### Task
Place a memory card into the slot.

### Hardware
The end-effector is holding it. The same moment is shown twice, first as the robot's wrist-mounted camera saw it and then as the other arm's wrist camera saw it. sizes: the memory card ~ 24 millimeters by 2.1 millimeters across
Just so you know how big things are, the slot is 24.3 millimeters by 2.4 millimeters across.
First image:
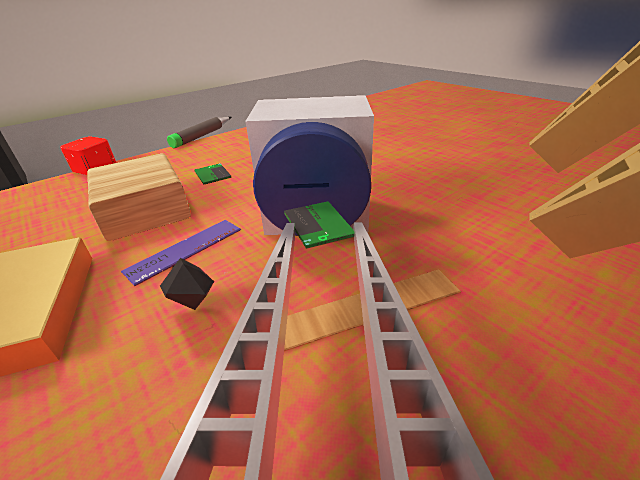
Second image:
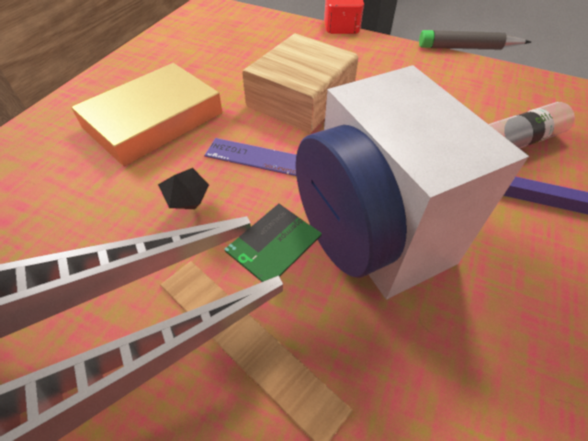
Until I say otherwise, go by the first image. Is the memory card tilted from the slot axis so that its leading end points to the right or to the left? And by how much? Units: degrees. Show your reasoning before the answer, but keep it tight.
Leading end at (306,207)
30 mm back along its center line: (329,238)
If it were straight, that would be at (304,241)
The difference has a component of 25.5 px to the right
At about 2.25 px/mm, that's 25.5 / 2.25 = 11.3 mm
Its rear end leans asin(11.3 / 30) = 22° that way, so its leading end points to the left
So: Left, 22°
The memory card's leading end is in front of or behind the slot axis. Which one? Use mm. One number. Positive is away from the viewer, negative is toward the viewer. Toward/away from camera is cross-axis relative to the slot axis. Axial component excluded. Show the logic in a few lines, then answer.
The first image: leading end at (306,207), slot at (306,185)
The second image: leading end at (299,219), slot at (324,199)
Let g be the gap along the axis, d the offset away from the first image's camera, and s the offset to the right in the first image
s ≈ 1.1 mm
In the first image it looks 10.9 mm out along the axis: 0.45 g + 0.89 d - 0.01 s = 10.9
In the second image it looks 12.8 mm out along the axis: 0.93 g + 0.32 d - 0.18 s = 12.8
Solving: g = 11.8 mm, d = 6.3 mm
So: 6.3
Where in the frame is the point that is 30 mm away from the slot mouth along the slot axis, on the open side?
(303,215)
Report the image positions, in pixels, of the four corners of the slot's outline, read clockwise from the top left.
(283,184), (329,183), (329,187), (283,188)
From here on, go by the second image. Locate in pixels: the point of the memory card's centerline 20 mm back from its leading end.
(267,248)
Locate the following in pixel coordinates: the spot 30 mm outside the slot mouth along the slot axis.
(259,224)
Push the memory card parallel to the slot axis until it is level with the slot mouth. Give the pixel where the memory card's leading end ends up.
(324,209)
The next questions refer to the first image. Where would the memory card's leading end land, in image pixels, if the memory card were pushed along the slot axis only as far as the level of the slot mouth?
(307,196)
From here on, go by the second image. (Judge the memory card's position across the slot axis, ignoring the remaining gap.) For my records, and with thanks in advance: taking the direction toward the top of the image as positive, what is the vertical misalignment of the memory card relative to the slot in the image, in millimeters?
-3.9 mm
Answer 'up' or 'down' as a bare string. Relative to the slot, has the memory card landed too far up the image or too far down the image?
down
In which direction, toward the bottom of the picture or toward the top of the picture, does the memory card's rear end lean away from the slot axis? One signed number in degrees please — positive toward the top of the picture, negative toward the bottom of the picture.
-18
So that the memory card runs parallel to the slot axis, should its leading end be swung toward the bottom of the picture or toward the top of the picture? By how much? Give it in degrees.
Down, 18°
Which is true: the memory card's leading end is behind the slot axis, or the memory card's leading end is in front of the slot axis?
Behind
